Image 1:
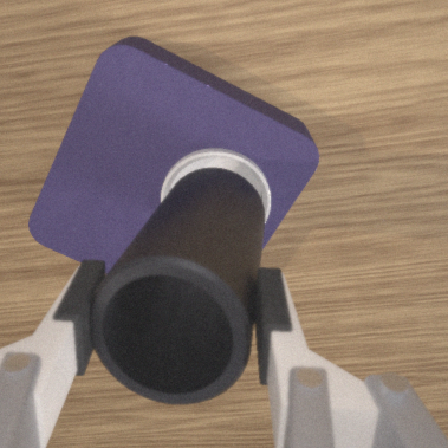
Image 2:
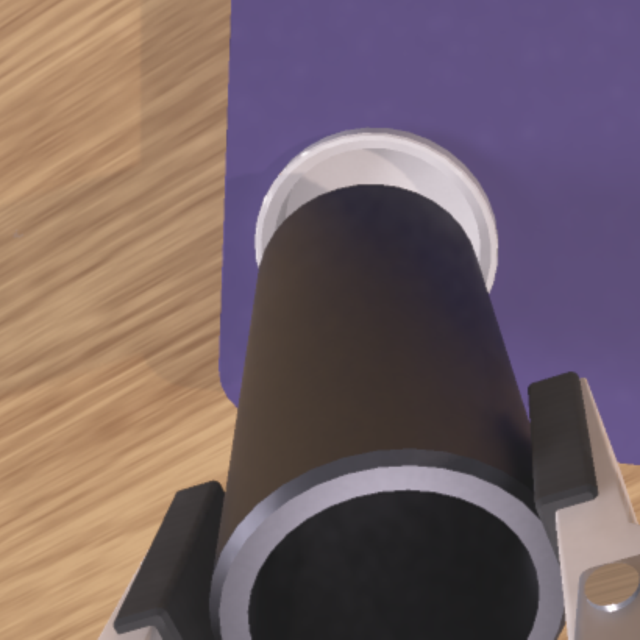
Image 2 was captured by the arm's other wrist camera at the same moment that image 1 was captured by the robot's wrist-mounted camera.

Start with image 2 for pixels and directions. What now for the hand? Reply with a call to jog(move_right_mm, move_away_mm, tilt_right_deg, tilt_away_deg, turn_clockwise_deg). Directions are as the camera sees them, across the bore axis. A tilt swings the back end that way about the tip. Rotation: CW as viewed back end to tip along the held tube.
jog(-1.1, -1.2, -10, -1, 0)

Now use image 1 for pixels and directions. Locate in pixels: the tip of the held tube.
(214, 215)

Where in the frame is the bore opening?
(215, 203)

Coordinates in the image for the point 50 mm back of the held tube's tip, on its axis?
(187, 284)

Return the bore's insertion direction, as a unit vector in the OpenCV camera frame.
[0.04, -0.35, 0.93]

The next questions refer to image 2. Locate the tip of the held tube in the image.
(369, 287)

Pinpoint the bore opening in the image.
(375, 251)

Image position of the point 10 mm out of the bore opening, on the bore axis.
(368, 272)

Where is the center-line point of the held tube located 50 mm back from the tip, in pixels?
(384, 472)

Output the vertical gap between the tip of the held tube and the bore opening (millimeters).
12.9 mm

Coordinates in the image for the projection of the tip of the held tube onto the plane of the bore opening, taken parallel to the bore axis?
(379, 259)

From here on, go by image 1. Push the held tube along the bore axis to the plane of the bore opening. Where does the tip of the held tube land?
(215, 199)
